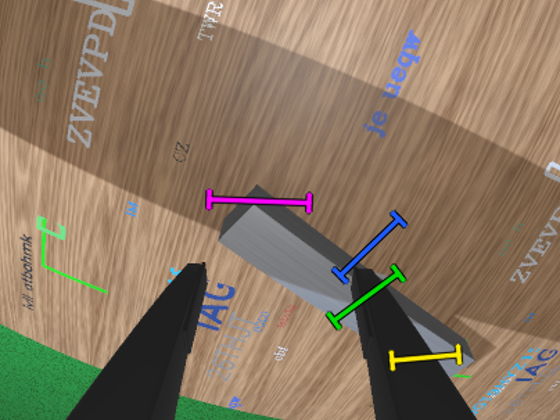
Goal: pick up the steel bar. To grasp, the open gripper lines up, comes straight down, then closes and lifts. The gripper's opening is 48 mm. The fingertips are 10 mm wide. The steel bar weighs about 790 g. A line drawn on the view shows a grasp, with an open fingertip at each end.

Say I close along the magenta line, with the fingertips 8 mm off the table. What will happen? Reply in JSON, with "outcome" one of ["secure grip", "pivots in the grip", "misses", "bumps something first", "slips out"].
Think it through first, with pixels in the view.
Open fingertips: (209, 199) and (309, 202)
Way in: clear.
The fingers overlap it by 12 mm from their tips.
They meet a corner or a slope.
That's too steep for friction to hold.
Answer: {"outcome": "slips out"}
